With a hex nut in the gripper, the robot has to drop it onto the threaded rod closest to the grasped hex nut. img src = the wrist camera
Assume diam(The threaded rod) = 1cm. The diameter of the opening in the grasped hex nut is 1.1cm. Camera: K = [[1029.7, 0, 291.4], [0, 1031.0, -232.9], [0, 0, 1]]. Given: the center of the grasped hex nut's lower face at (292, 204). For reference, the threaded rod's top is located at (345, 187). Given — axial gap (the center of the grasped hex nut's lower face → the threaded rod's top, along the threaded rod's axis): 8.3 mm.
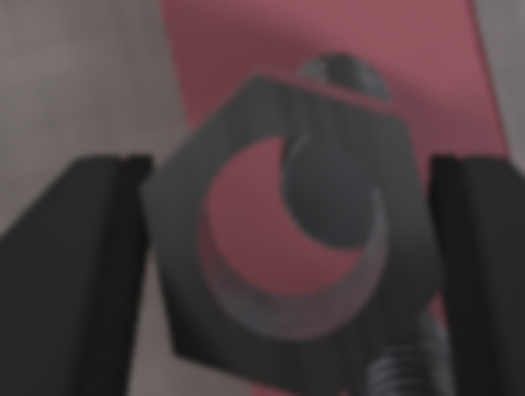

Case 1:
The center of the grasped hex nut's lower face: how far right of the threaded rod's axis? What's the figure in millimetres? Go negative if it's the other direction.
-3.8

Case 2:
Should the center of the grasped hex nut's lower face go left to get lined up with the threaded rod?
no

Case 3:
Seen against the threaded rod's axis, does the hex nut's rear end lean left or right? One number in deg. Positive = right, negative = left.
1

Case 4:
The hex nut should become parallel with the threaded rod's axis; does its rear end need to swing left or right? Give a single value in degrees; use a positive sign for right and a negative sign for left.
-1

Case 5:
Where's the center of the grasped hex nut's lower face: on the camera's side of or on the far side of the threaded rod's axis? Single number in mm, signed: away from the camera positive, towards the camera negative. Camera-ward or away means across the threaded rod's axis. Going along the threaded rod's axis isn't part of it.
-2.3

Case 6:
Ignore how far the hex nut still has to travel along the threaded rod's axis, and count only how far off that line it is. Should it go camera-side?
No.

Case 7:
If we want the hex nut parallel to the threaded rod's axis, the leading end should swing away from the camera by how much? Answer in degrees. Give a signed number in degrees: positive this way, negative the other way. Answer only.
-11
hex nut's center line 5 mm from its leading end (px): (292, 222)
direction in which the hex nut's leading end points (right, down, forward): [0.00, 0.20, 0.98]
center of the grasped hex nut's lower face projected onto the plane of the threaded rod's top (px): (293, 157)
